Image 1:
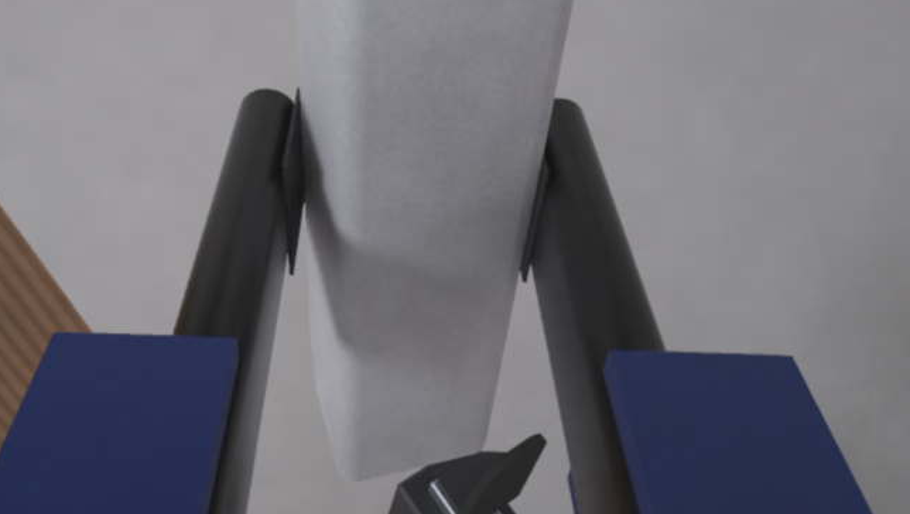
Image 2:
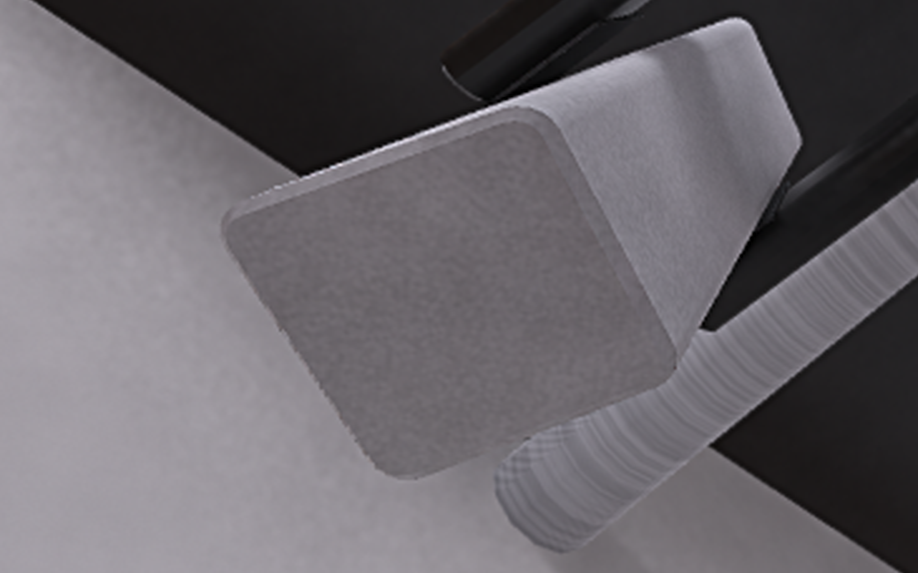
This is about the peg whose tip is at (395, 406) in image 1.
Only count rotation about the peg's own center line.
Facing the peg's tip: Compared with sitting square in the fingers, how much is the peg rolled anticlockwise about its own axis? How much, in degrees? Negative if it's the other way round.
-17
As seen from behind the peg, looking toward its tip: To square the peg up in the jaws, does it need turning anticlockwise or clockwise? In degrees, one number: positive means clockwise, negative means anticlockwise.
+17
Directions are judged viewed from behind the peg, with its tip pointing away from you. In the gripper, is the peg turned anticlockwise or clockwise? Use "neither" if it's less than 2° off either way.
Anticlockwise
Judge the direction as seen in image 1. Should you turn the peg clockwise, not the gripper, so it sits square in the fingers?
Yes
